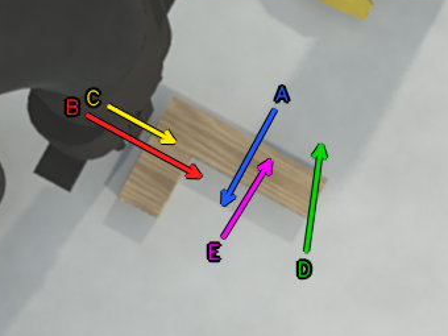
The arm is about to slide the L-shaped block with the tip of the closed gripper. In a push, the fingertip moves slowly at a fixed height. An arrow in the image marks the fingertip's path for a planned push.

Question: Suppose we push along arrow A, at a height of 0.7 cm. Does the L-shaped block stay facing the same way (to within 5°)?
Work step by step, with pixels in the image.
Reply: The push goes from [274, 110] to [223, 203].
In the image, it goes mostly down.
The center of mass is at [215, 163].
The push's line passes right of the center of mass.
Pushing down, right of the center of mass, turns it clockwise.
Answer: No
